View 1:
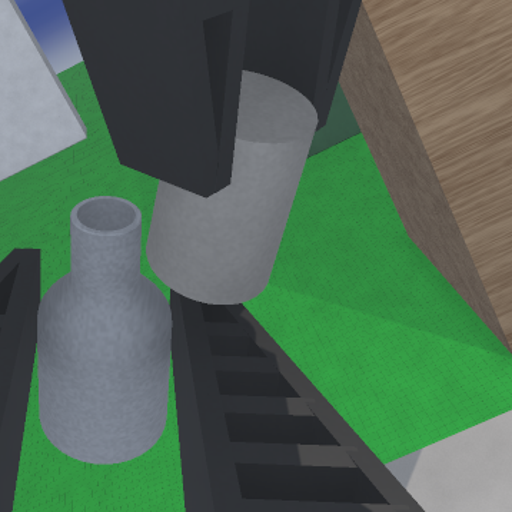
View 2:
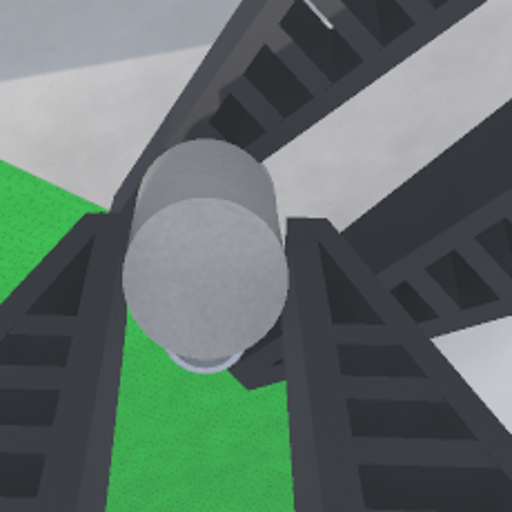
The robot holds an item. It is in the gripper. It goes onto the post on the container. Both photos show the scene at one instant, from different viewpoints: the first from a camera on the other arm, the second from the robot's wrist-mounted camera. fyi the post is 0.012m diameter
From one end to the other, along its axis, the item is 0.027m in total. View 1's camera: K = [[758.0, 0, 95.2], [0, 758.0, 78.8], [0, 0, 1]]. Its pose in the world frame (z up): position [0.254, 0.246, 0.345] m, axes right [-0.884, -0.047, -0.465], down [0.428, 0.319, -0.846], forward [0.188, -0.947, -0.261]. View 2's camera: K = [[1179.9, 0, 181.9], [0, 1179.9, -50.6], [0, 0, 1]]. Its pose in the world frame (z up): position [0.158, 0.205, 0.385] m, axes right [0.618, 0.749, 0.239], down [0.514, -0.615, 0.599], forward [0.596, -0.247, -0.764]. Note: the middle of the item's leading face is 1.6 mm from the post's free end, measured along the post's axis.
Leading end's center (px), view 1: x=207, y=259
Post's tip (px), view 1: x=106, y=214
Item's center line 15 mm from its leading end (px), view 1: x=227, y=178
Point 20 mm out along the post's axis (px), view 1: x=107, y=105
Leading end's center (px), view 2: x=205, y=206
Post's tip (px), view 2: x=204, y=336
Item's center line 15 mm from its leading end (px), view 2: x=205, y=242
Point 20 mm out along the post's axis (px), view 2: x=203, y=426
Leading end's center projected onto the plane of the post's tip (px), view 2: x=205, y=200
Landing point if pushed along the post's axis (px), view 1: x=206, y=268
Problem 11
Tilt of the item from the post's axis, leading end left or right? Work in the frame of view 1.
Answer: Left
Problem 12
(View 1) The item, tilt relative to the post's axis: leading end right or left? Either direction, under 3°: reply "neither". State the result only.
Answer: Left
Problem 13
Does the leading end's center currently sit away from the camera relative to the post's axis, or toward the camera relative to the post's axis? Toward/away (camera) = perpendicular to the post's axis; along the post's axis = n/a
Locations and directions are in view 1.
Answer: Toward
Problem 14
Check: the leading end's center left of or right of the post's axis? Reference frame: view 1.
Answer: Right
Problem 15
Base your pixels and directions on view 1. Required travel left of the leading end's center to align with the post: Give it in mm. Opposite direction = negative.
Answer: 16.2
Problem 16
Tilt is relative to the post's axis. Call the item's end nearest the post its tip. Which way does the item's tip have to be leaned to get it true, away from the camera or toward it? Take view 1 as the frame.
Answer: Toward
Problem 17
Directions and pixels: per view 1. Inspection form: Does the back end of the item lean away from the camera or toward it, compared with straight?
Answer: The back end leans 5.9° toward the camera.
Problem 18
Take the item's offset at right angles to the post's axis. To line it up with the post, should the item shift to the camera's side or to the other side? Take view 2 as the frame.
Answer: the other side
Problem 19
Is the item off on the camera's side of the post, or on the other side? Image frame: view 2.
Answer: the camera's side
